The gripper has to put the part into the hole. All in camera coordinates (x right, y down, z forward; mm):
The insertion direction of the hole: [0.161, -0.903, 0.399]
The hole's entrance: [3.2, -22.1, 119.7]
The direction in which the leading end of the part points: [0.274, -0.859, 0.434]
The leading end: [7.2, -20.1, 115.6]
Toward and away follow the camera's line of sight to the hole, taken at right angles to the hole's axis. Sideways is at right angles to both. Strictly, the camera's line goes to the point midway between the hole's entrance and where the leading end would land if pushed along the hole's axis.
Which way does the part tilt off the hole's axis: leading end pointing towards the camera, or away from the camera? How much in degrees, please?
away, 2°
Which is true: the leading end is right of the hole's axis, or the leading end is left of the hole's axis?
right
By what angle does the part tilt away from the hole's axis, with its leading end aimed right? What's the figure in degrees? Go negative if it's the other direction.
7
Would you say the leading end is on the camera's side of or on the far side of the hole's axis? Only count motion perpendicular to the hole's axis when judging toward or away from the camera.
camera's side
